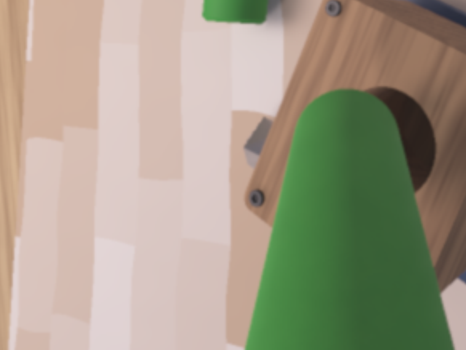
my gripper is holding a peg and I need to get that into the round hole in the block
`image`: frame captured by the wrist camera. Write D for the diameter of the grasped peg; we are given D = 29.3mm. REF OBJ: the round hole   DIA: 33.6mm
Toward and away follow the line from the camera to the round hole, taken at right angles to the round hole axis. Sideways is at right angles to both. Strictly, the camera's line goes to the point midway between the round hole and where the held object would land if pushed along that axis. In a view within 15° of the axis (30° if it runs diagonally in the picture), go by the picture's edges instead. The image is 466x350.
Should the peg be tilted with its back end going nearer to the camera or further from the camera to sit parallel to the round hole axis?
further
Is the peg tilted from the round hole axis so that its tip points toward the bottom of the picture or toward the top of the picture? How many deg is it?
19° up
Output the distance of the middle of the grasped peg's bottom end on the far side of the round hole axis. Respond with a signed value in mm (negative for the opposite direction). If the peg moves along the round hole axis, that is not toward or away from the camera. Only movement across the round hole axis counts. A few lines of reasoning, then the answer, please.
Tip at (346, 137), round hole at (383, 142)
Gap along the axis ≈ 17.4 mm
Pushed straight in, it lands at (374, 130)
Its miss has a component of 6.1 px further from the camera
Scale that way ≈ 2.92 px/mm
Offset = 6.1 / 2.92 = 2.1 mm
=> 2.1
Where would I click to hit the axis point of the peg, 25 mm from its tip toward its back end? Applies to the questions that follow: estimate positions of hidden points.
(346, 172)
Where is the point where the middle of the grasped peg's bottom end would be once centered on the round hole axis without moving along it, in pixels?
(356, 151)
